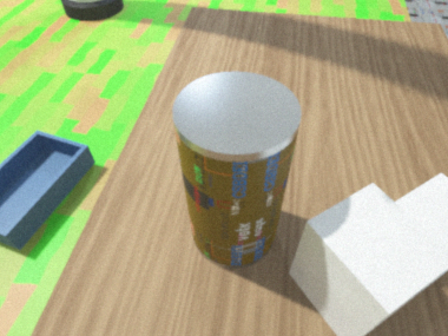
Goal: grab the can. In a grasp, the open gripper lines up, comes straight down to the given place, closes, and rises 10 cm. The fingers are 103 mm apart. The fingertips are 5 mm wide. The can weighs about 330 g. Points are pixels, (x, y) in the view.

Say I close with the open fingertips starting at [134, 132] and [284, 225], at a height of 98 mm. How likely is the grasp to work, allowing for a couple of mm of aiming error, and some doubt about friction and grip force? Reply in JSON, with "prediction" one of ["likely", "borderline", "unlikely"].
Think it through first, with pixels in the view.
Way in: clear.
The fingers overlap it by 24 mm from their tips.
They meet a corner or a slope.
That's too steep for friction to hold.
Answer: {"prediction": "unlikely"}
